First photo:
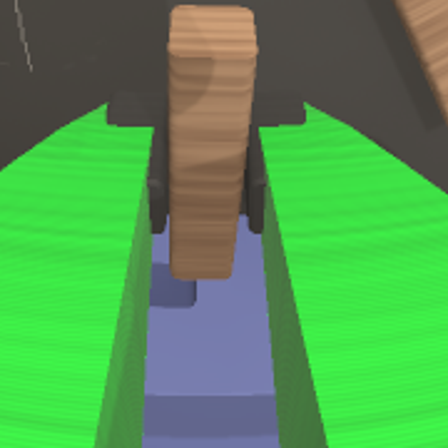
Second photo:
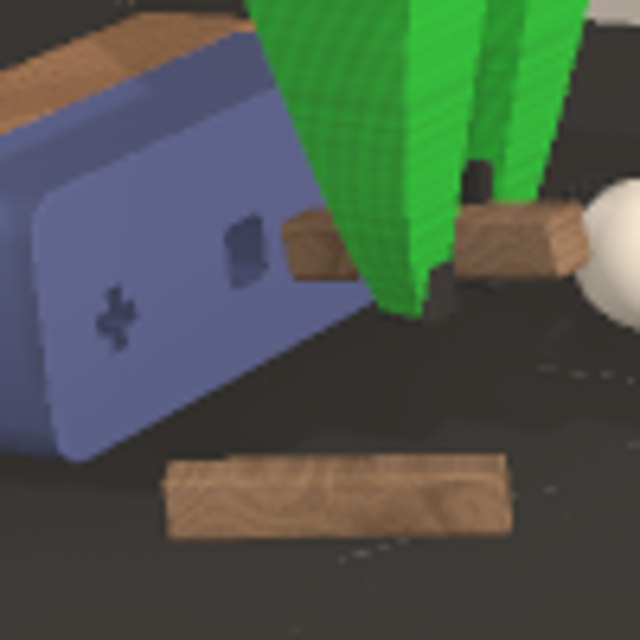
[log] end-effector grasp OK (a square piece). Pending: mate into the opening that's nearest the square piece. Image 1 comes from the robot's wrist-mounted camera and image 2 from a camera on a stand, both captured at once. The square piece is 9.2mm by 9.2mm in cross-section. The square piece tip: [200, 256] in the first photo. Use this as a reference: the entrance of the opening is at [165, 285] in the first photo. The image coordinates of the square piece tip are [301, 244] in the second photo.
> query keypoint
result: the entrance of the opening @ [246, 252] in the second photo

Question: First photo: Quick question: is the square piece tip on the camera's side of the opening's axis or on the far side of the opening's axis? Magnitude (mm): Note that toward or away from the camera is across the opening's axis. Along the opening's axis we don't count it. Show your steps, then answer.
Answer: The first photo: tip at [200, 256], opening at [165, 285]
The second photo: tip at [301, 244], opening at [246, 252]
Let g be the gap along the axis, d the offset away from the first photo's camera, and s the offset to the right in the first photo
s ≈ 5.8 mm
In the first photo it looks 4.5 mm out along the axis: 0.6 g + 0.8 d - 0.03 s = 4.5
In the second photo it looks -2.2 mm across the axis (down is positive): 0.92 d + 0.39 s = -2.2
Solving: g = 14.3 mm, d = -4.8 mm
Answer: 4.8 mm to the camera's side
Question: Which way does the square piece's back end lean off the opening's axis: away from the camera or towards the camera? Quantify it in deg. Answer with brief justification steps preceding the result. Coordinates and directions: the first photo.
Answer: If it were straight, the square piece would be seen about 39° from end-on
It's seen about 32° from end-on
Its back end leans 39 - 32 = 7° towards the camera, so its tip points away from the camera
Answer: 7 degrees towards
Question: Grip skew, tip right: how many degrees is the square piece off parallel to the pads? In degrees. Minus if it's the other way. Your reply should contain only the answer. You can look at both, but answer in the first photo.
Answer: -2
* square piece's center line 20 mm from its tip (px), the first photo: [204, 178]
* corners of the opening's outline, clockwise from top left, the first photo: [137, 262], [196, 263], [196, 308], [132, 306]
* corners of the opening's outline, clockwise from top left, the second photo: [223, 229], [261, 209], [268, 275], [230, 295]
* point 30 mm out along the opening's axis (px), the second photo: [419, 273]
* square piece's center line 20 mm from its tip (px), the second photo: [415, 242]
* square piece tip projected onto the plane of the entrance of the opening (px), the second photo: [221, 234]
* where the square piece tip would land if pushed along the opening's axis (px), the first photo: [201, 305]
